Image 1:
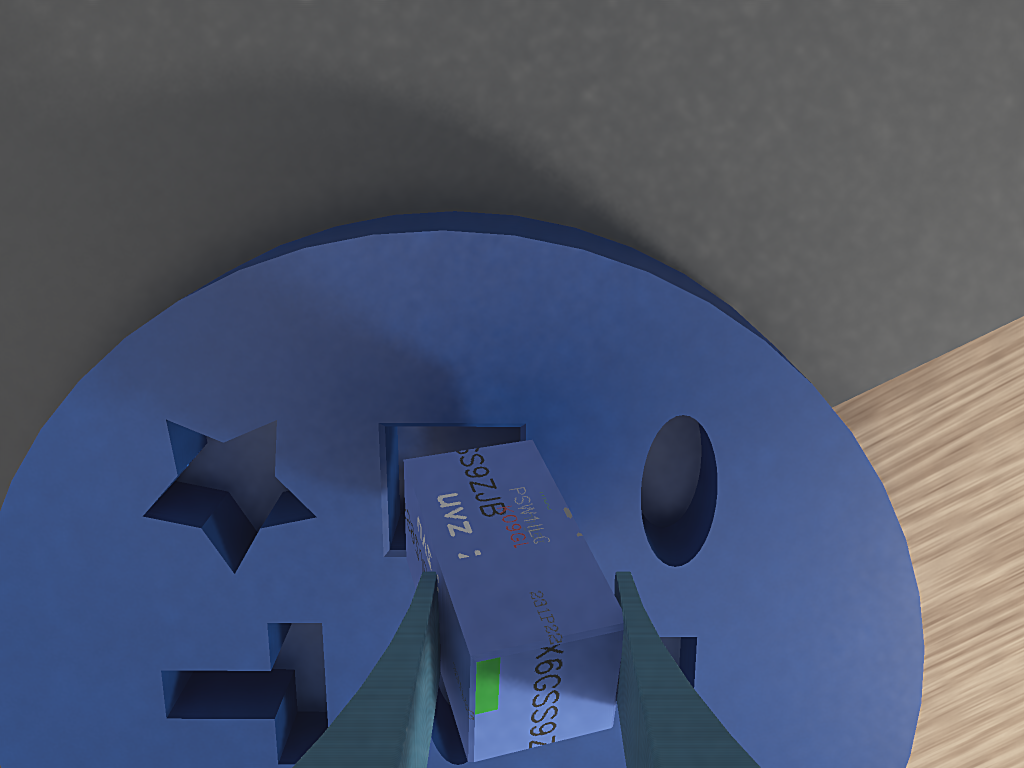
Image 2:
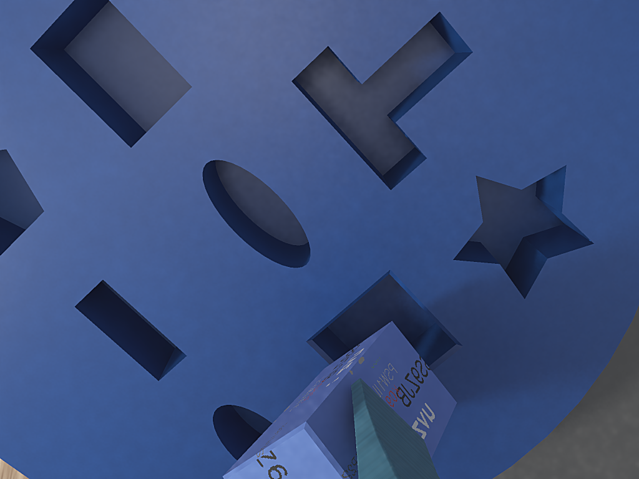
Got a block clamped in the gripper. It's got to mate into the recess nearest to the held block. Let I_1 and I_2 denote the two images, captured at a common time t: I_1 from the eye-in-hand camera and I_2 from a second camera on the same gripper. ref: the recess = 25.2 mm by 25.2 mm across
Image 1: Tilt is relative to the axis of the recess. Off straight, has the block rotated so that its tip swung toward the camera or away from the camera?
Toward the camera
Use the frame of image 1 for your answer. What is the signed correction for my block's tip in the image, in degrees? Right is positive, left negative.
20°
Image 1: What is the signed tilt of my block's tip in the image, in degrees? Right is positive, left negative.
-20°
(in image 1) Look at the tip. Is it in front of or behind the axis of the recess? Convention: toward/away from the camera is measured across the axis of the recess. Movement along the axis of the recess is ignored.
in front
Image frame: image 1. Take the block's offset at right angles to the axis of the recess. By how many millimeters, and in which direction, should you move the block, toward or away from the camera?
3.8 mm away from the camera
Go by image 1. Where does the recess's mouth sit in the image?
(453, 491)
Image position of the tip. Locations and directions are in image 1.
(467, 498)
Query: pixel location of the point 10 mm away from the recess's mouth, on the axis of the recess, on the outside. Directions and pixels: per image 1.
(449, 513)
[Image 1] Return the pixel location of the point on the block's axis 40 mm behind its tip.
(538, 672)
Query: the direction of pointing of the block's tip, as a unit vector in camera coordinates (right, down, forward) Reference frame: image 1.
[-0.30, -0.53, 0.79]
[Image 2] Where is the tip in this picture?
(388, 383)
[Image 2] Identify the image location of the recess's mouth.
(384, 343)
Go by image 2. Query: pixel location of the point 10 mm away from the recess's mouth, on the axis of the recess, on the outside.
(389, 363)
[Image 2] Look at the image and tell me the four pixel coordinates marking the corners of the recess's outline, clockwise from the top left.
(311, 341), (389, 275), (457, 346), (380, 408)
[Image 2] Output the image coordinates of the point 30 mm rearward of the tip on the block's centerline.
(336, 458)
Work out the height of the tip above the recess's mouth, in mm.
10.8 mm
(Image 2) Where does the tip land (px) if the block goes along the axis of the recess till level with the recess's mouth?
(383, 361)
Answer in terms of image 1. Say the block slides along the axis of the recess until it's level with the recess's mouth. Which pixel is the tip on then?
(470, 475)
